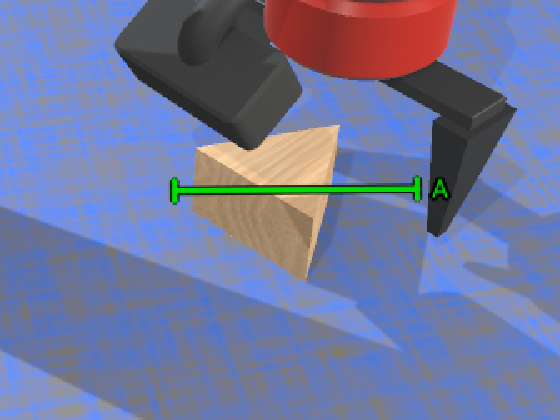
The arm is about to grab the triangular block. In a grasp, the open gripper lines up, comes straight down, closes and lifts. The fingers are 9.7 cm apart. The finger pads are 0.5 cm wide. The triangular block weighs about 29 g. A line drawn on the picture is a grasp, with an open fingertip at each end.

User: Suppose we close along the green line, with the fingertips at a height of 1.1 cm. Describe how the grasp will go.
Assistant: It's held firmly, and lifts cleanly.
